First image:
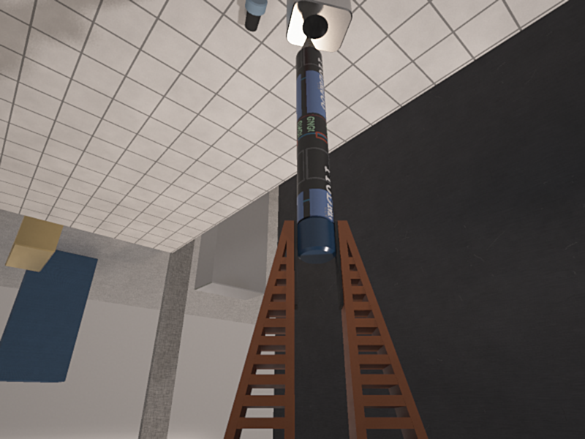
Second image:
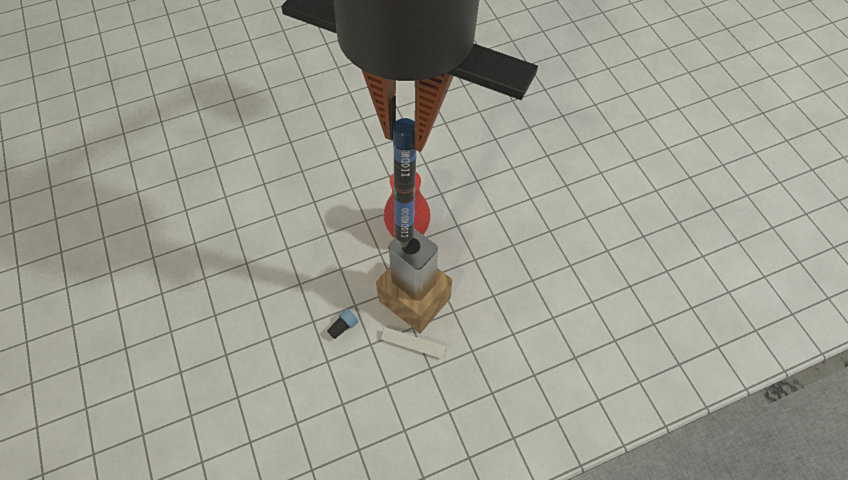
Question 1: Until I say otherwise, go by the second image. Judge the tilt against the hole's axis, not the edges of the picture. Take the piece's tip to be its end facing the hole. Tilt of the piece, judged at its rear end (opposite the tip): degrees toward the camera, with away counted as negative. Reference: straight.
-3.4°

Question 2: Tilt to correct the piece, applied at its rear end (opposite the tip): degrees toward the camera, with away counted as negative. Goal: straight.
3.4°

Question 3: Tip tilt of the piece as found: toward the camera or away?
As found, the tip is tilted 3.4° toward the camera.

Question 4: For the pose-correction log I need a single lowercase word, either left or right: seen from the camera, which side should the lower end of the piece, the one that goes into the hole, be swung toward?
right

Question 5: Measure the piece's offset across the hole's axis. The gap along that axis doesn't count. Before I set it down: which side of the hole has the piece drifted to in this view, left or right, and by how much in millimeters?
Left, 5.7 millimeters

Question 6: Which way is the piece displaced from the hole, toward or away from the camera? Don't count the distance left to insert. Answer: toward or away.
toward

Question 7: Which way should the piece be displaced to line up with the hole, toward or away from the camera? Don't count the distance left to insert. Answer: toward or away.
away

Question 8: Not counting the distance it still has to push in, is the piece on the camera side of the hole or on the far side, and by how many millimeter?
On the camera side, 2.4 mm.
